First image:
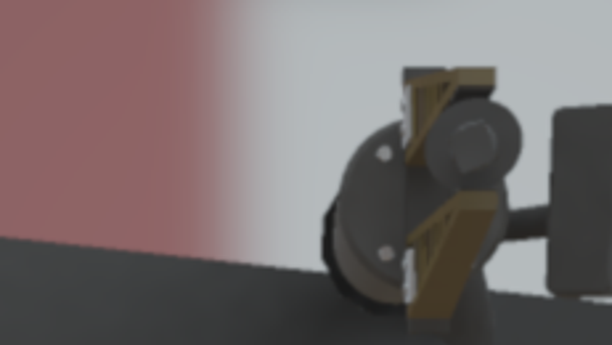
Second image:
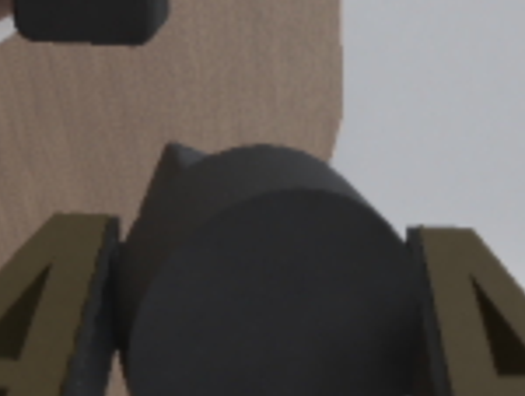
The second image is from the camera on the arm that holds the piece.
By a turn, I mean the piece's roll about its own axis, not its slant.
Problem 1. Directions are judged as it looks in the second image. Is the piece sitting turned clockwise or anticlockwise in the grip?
clockwise
